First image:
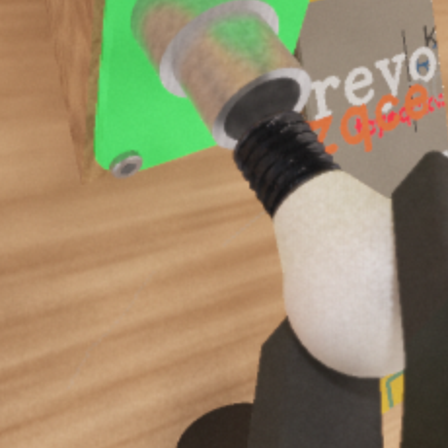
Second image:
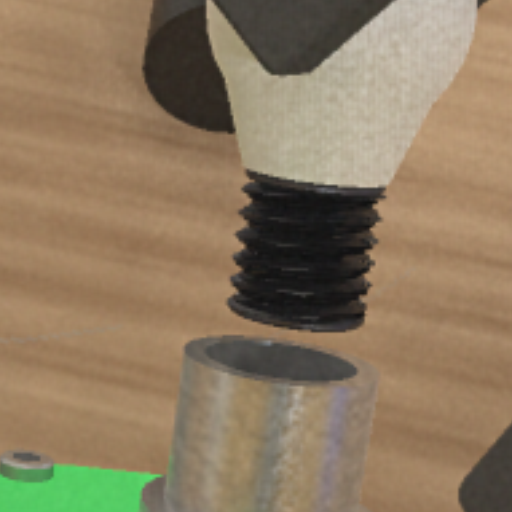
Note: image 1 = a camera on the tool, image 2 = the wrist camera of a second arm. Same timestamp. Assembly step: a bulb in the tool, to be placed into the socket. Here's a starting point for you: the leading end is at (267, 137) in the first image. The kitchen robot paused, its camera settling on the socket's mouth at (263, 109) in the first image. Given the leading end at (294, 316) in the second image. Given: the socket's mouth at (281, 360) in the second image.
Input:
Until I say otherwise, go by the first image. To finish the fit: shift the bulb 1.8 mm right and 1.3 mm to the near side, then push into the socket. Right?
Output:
Yes. It's already straight, so go ahead.

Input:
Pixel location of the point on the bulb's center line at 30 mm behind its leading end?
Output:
(389, 314)

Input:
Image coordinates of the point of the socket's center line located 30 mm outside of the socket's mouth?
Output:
(383, 279)

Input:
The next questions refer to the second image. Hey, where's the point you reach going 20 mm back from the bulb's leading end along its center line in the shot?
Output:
(330, 75)

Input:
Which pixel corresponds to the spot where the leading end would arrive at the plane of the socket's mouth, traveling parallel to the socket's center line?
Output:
(289, 355)

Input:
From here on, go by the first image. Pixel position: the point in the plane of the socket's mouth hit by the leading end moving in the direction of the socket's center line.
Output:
(255, 120)
